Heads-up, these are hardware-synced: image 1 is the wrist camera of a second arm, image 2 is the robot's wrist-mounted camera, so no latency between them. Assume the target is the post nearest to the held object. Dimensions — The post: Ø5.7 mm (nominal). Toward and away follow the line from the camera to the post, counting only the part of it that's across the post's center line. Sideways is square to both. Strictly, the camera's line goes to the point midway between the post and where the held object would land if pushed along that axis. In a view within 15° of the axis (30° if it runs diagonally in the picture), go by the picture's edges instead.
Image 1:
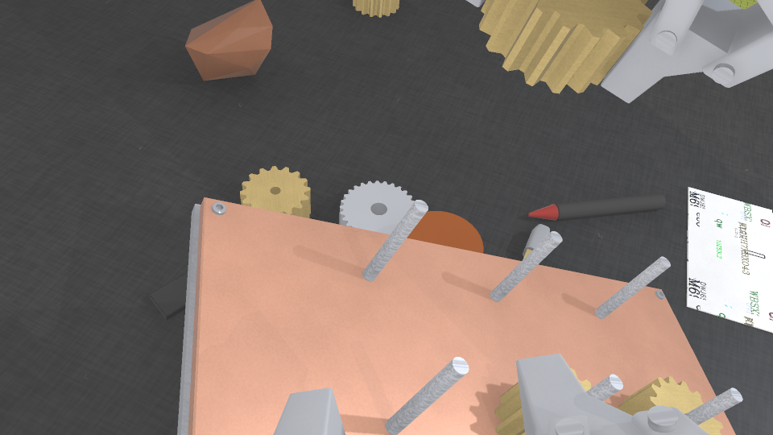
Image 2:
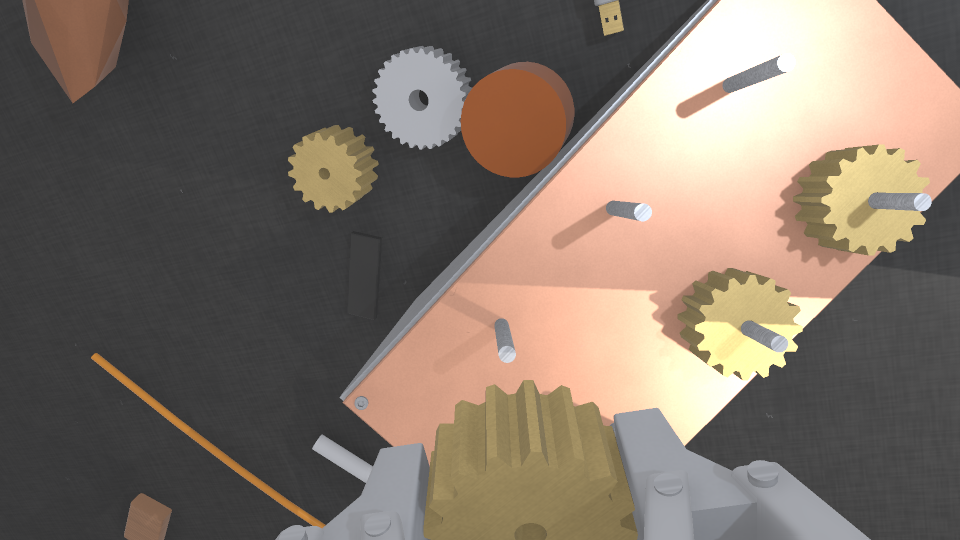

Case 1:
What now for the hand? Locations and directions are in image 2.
Swing the held object's rear end 4 deg to the right and 18 deg nearer to the camera, pivoting on its leading end. Move the held object 0.6 mm to the right and 2.3 mm nearer to the camera. Then push it straight on.
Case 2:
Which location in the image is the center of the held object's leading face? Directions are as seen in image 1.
[545, 38]
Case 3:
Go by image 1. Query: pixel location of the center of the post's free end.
[421, 205]
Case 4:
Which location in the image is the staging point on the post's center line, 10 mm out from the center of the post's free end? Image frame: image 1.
[435, 187]
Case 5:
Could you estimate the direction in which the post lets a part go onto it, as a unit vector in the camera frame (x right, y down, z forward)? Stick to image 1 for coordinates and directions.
[-0.45, 0.62, 0.64]
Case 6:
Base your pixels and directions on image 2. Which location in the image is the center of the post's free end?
[507, 354]
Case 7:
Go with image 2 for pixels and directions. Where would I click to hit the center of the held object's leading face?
[524, 456]
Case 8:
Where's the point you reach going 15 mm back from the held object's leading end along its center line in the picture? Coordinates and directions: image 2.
[528, 511]
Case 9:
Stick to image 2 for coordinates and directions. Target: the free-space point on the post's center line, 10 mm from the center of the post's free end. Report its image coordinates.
[508, 362]
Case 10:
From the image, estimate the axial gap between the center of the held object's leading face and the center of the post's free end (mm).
74.3
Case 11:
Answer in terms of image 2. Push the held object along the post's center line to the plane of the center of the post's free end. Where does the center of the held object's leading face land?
[506, 361]
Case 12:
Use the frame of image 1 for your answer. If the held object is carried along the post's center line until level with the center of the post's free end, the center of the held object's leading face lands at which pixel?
[417, 207]
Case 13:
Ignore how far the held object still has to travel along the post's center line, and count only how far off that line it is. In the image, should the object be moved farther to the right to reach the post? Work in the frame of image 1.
Yes
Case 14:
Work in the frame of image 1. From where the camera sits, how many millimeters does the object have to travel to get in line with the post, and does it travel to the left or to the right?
0.6 mm, to the right
